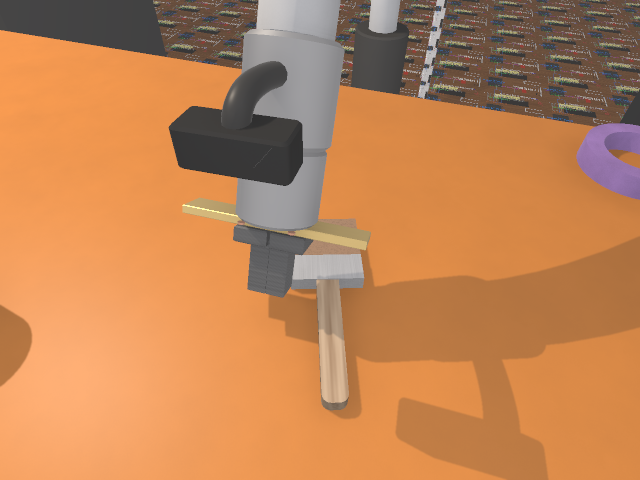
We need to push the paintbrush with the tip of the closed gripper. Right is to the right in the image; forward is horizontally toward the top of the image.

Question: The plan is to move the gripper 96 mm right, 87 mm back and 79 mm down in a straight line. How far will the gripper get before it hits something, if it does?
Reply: About 33 mm
